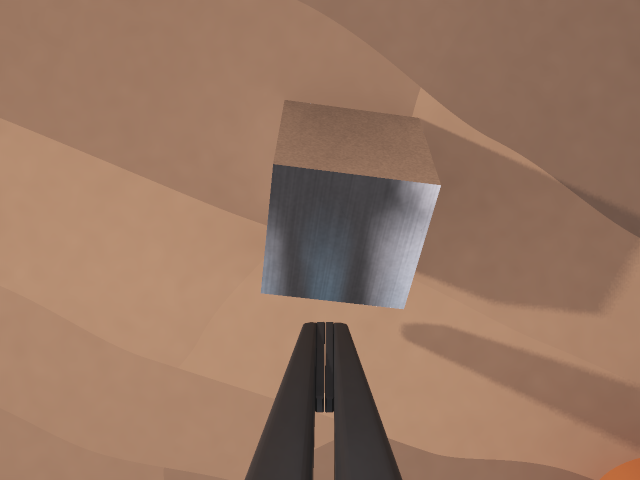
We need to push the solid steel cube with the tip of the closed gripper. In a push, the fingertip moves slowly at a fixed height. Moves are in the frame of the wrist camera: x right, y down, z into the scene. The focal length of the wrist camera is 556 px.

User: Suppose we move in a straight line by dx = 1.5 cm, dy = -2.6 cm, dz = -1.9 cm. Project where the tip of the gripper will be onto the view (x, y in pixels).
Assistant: (383, 238)

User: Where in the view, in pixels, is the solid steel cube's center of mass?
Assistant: (342, 202)

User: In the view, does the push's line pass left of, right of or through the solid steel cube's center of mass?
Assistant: Right of it

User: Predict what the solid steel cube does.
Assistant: It slides, and turns counterclockwise by about 20° (seen from above).
